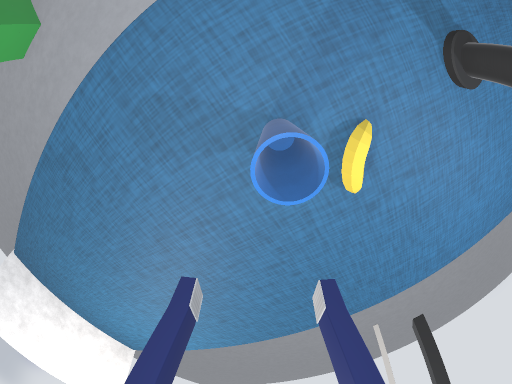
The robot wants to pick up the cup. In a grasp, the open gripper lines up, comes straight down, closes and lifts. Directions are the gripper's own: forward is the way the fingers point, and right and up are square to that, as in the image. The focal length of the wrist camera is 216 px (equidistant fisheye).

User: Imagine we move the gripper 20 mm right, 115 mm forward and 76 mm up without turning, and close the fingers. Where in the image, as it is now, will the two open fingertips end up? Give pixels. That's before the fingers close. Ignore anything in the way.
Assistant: (244, 113) and (321, 116)

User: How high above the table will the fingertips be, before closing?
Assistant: 63 mm

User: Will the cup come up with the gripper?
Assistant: No
